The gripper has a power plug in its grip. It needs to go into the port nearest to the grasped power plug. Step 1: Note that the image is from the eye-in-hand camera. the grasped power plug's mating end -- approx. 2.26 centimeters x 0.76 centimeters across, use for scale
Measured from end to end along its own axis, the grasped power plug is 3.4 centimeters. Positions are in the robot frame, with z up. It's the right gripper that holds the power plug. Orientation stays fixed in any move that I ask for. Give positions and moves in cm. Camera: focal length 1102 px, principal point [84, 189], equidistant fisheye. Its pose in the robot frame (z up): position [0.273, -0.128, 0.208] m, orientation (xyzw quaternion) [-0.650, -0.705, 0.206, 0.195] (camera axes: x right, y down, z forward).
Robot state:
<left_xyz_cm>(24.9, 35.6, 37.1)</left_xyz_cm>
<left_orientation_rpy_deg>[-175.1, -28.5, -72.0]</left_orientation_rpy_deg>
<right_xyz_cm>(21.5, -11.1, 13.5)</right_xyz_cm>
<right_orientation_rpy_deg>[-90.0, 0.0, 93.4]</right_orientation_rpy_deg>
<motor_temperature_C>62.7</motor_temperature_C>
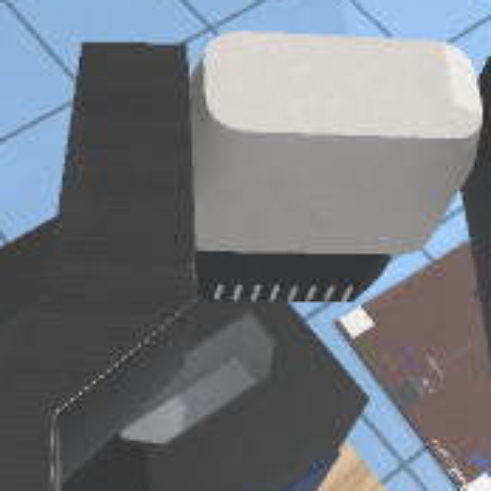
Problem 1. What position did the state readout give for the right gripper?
(21.5, -11.1, 13.5)
